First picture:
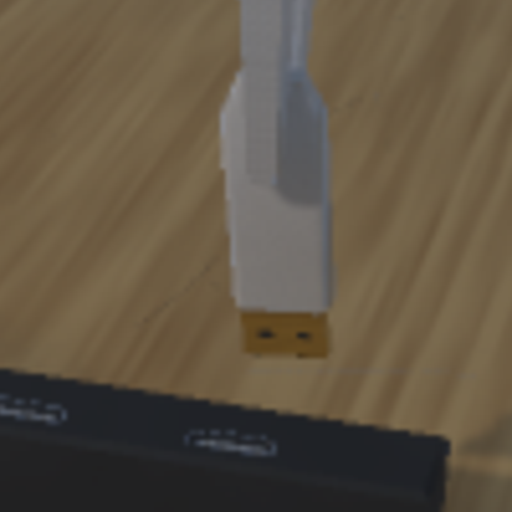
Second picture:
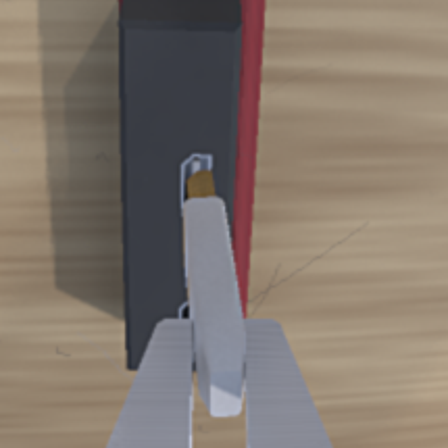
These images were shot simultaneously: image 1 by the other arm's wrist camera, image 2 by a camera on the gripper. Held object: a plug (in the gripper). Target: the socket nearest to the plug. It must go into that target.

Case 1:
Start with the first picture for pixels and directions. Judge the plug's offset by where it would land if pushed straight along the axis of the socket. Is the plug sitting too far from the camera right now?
No
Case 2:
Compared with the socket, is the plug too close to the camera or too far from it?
Too close
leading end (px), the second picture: (199, 200)
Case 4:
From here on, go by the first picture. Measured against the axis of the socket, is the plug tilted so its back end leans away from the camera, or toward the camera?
toward
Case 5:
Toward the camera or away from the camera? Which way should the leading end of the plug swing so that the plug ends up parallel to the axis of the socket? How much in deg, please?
toward, 4°
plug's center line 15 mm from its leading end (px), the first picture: (283, 268)
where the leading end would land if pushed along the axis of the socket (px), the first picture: (283, 451)
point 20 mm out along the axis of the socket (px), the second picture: (194, 243)
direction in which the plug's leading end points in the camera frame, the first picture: [0.01, 0.79, 0.62]
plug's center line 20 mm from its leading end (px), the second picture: (209, 272)
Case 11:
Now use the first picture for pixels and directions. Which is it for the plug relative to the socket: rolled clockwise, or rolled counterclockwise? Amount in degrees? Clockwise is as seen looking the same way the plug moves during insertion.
counterclockwise, 2°
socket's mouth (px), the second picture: (195, 186)
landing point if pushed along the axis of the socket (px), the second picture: (200, 148)
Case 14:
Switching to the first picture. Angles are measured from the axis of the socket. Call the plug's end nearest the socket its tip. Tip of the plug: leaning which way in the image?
Right
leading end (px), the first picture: (288, 350)
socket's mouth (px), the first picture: (232, 441)
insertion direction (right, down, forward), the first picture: [-0.09, 0.83, 0.55]
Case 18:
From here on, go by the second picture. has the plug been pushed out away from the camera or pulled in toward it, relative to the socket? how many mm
pulled in toward the camera, 9 mm
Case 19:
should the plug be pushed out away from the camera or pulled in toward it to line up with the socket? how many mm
pushed out away from the camera, 9 mm
